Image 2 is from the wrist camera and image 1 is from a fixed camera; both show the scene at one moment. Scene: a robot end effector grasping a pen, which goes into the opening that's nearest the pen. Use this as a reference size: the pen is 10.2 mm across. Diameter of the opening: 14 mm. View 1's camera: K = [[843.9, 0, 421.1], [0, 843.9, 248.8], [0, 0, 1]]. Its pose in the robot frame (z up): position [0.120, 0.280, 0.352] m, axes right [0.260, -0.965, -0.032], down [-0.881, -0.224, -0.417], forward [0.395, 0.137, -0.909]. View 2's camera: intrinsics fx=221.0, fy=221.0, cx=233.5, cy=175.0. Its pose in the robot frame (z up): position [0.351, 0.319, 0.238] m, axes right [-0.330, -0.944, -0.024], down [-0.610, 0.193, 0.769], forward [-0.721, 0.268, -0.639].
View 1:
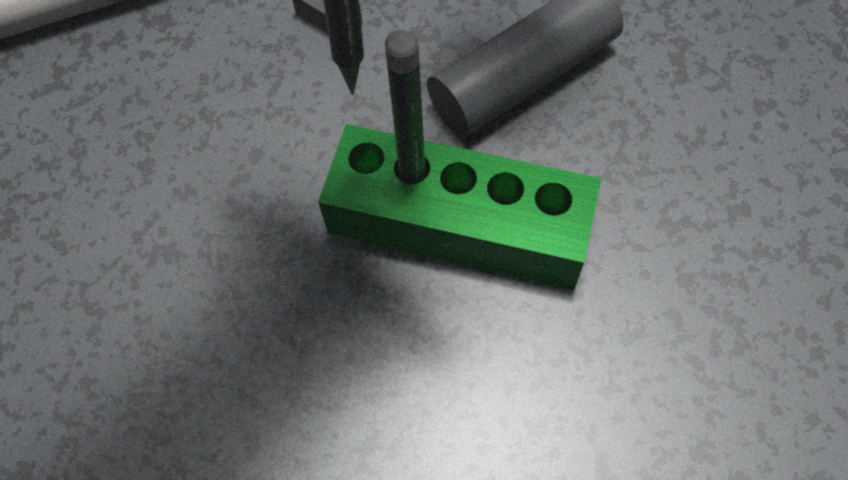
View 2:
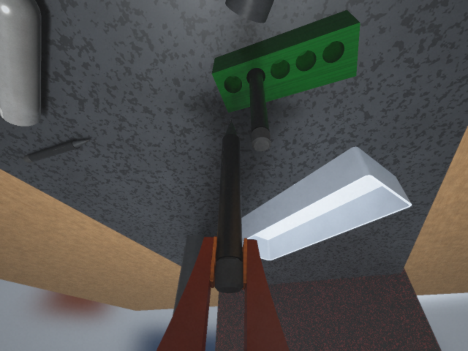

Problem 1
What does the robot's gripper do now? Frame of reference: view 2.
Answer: It's lined up and straight, so push it straight in.
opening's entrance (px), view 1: (366, 158)
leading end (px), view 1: (352, 93)
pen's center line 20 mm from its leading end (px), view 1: (348, 55)
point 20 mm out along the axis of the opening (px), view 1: (361, 129)
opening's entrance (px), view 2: (233, 84)
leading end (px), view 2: (231, 120)
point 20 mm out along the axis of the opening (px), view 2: (232, 99)
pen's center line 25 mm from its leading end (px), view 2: (230, 145)
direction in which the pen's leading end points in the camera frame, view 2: [0.00, -0.75, 0.66]
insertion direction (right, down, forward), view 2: [0.02, -0.77, 0.64]
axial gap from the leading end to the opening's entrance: 43 mm
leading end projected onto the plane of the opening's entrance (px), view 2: (233, 85)
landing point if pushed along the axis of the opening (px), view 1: (364, 159)
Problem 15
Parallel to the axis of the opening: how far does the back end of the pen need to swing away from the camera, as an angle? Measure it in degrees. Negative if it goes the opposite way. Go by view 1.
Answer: 0
